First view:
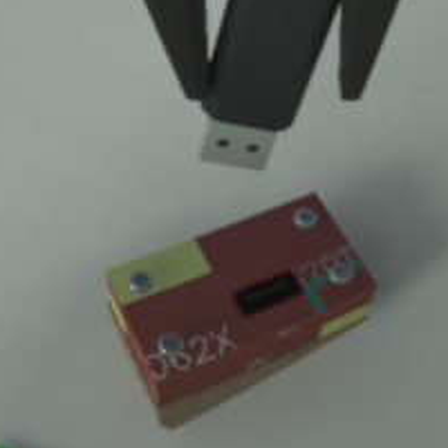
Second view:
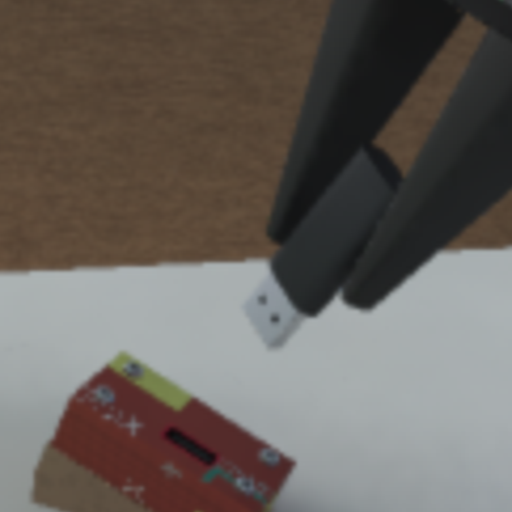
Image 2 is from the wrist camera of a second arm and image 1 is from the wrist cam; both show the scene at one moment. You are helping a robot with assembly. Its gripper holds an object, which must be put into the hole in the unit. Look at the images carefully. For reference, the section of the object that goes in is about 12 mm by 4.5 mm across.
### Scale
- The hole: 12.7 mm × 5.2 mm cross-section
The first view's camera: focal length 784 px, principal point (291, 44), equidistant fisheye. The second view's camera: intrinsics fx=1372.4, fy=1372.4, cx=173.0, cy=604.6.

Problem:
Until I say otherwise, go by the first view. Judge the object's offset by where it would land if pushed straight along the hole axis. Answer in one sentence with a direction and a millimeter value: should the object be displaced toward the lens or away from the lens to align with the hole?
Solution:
It should be displaced 13.5 mm toward the lens.
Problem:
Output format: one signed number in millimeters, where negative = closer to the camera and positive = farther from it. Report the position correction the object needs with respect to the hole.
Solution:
-13.5
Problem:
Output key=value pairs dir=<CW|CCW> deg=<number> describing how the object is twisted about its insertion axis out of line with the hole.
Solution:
dir=CW deg=28.3
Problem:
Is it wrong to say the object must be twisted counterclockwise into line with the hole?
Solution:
No
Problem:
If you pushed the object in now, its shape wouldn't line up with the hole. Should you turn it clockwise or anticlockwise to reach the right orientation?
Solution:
Turn it anticlockwise.
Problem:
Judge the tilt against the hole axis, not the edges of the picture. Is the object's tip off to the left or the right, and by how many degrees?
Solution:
The left, 9.5°
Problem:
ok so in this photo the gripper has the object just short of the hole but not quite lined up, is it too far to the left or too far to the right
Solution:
too far to the left
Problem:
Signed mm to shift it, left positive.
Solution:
-9.7 mm
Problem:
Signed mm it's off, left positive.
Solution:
9.7 mm
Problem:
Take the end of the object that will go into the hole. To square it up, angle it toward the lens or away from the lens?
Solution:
Away from the lens
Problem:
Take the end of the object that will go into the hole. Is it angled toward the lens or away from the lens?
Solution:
Toward the lens
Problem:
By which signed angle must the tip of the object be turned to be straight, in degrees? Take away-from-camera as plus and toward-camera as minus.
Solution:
+6.0°
